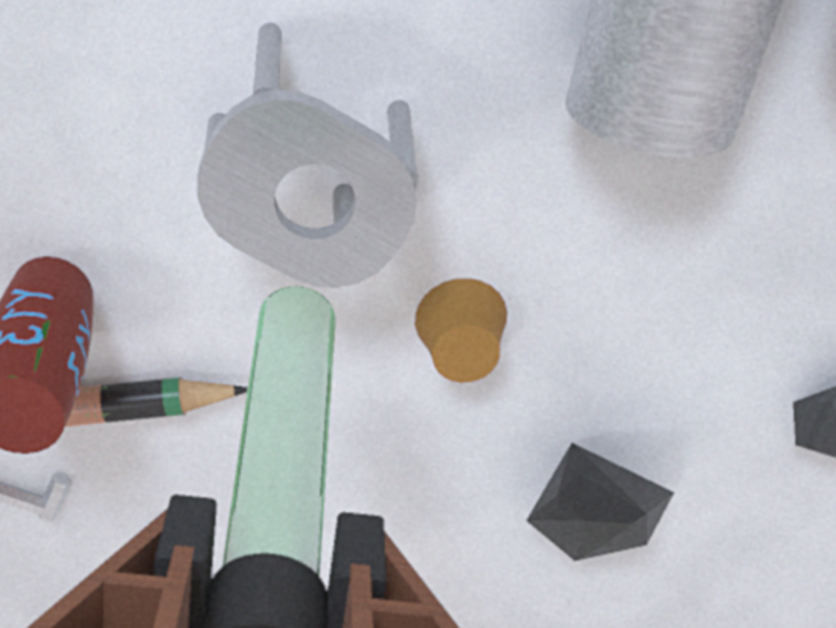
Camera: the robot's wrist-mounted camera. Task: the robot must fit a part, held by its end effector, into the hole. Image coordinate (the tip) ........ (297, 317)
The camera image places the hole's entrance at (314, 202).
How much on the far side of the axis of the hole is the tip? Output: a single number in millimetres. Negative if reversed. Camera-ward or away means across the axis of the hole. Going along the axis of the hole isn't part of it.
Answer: 1.4

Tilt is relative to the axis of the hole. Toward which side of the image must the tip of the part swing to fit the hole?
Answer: Left

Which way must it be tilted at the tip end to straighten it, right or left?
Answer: left
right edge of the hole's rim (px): (355, 203)
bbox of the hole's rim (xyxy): [274, 164, 355, 239]
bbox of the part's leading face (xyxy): [262, 286, 331, 347]
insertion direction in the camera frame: [0.01, -0.68, 0.73]
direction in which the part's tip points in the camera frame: [0.05, -0.67, 0.74]
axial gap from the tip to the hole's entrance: 39.6 mm
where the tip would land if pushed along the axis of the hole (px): (299, 208)
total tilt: 2°
